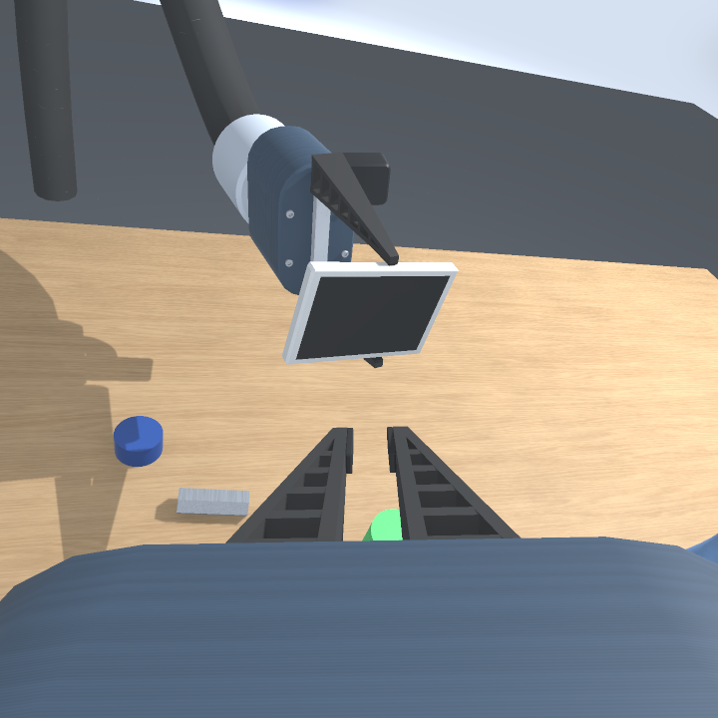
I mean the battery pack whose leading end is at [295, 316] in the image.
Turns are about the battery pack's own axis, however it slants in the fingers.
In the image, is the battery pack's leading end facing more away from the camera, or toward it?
Toward

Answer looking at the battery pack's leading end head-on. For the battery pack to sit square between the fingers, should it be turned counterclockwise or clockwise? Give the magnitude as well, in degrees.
5° counterclockwise
